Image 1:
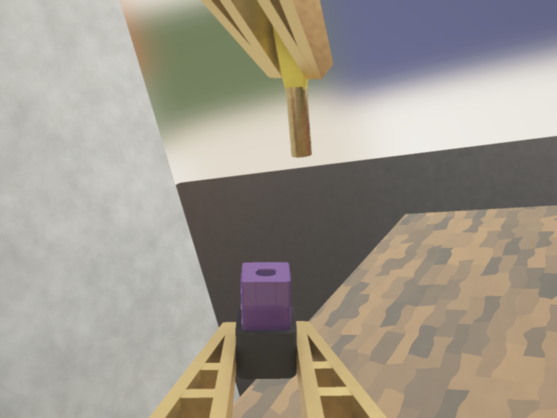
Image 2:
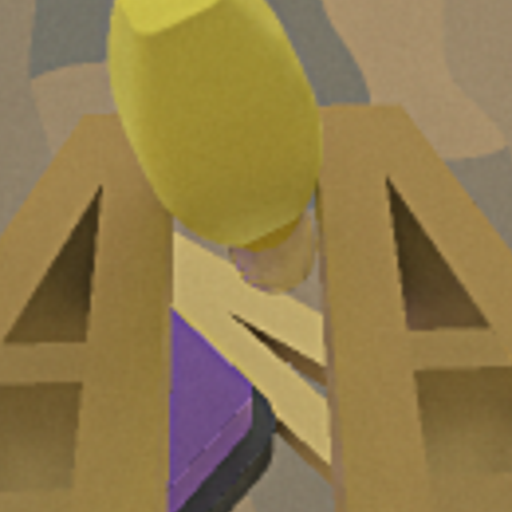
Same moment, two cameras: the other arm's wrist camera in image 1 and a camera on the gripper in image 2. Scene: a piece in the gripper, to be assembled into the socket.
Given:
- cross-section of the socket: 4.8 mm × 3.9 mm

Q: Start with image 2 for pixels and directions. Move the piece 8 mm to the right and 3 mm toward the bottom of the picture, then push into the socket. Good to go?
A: No. That move goes the wrong way. Tilt the piece's rear end 4° to the right and 3° toward the top of the picture, pivoting on its tip. Twist it 22° anticlockwise, as seen from its rear end. Move the piece 8 mm to the left and 3 mm toward the bottom of the picture. Then guide it straight in.
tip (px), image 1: (301, 155)
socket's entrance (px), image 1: (265, 271)
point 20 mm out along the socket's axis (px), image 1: (265, 188)
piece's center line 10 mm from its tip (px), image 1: (297, 107)
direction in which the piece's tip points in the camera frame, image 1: [0.09, 0.96, 0.27]
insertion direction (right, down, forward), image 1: [0.00, 0.96, 0.29]
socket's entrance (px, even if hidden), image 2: (124, 395)
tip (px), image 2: (275, 250)
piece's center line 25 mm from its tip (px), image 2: (239, 161)
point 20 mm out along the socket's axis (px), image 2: (112, 332)
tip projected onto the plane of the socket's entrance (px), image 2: (268, 349)
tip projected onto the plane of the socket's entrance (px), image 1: (300, 279)
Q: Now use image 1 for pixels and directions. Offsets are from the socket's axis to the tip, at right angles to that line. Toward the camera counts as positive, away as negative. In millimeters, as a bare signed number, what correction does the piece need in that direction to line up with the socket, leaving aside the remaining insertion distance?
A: -4
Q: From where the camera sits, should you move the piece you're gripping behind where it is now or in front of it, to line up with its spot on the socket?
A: Behind
